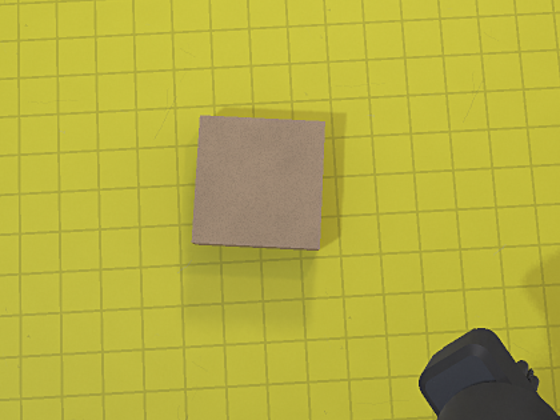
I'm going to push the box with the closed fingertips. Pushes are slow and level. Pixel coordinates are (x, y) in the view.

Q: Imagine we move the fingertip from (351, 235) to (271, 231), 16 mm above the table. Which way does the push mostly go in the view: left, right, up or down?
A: left

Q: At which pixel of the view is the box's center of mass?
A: (259, 183)

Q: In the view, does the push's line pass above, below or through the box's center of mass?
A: Below it

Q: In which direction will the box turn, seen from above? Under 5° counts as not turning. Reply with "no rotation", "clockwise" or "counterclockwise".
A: clockwise
